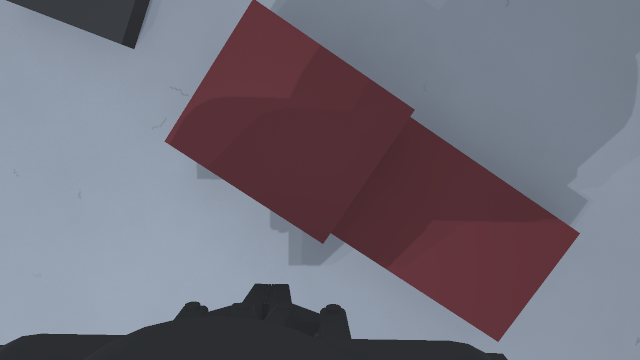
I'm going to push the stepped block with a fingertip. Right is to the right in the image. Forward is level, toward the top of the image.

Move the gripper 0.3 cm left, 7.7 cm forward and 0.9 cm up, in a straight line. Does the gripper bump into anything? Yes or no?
Yes
